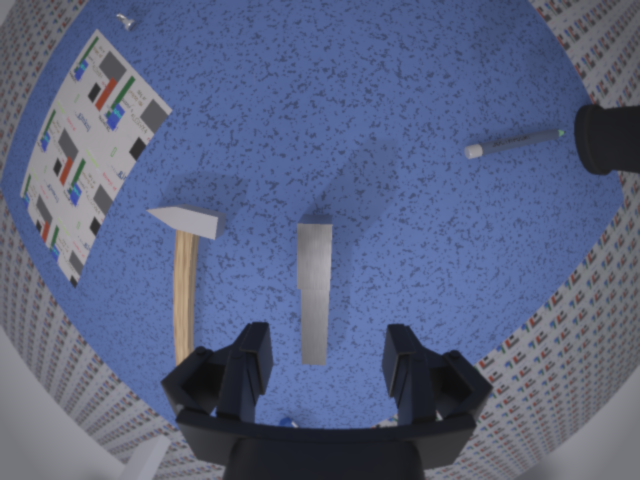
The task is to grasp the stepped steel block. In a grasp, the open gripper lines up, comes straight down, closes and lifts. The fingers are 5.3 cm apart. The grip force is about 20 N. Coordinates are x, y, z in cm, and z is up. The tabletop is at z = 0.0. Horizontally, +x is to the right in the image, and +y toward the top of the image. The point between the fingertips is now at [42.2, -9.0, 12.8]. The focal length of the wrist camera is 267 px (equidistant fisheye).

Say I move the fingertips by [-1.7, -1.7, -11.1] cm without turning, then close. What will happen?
It's held firmly, and lifts cleanly.

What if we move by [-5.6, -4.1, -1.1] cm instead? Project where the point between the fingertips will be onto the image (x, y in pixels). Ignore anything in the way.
[233, 382]

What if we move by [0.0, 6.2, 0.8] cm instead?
[329, 216]

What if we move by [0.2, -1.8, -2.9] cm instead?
[330, 341]

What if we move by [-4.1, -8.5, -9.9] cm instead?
[284, 353]
